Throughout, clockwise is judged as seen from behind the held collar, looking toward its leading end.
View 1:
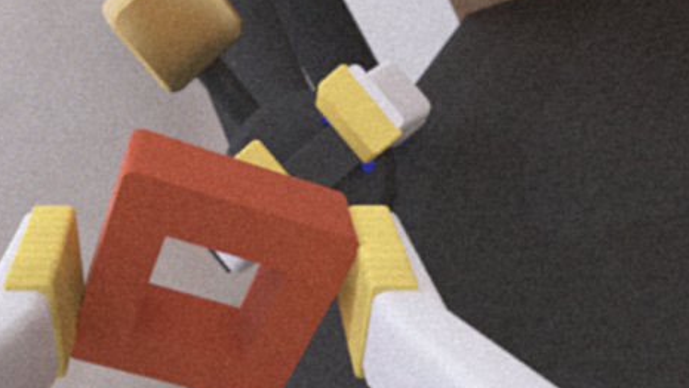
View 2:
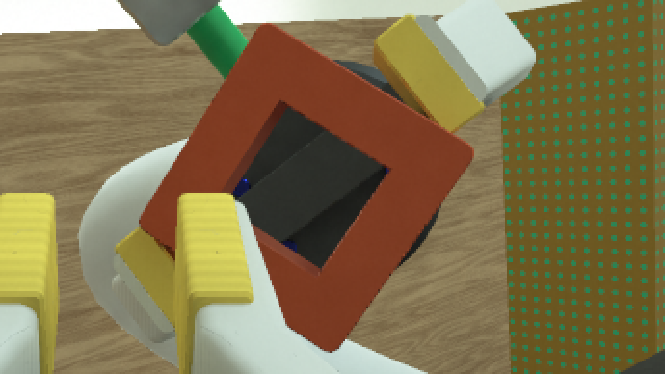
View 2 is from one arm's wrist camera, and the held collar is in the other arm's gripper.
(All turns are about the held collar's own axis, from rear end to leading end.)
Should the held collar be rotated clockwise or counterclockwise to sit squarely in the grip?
counterclockwise
